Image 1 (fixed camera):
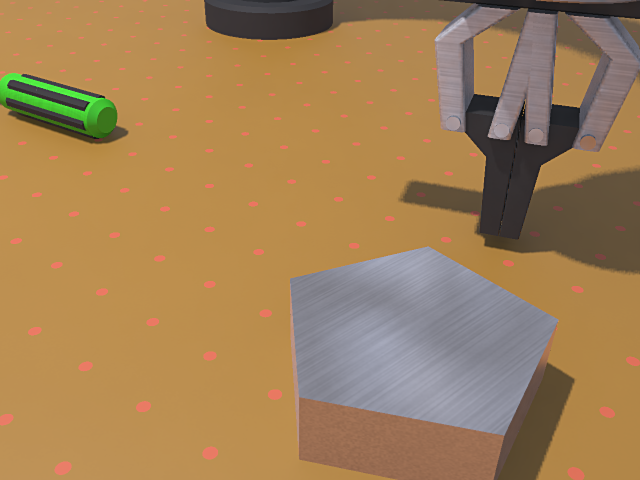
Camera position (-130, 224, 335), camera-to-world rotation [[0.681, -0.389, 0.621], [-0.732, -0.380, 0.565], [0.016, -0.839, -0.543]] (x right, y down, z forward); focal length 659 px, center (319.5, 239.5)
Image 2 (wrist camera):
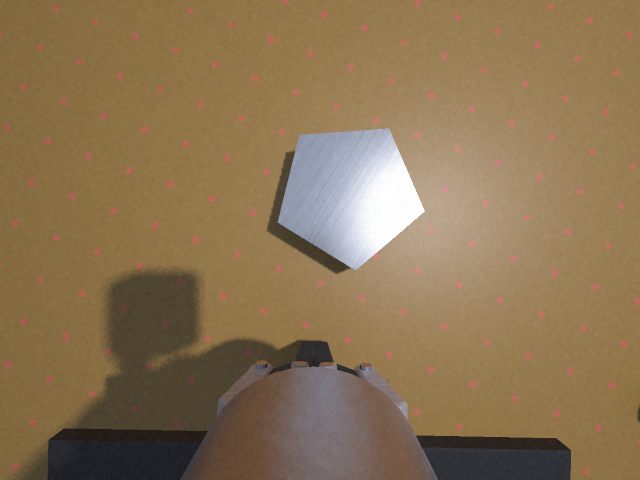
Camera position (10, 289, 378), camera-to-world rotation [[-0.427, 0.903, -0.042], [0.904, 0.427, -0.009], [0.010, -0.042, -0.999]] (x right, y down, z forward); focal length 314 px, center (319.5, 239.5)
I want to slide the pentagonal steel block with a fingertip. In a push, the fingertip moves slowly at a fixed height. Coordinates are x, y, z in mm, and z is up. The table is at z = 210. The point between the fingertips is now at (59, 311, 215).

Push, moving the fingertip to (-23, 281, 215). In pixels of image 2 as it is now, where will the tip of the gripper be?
(329, 189)

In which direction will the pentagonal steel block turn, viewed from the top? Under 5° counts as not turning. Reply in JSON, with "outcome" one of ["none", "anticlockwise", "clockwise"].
{"outcome": "clockwise"}
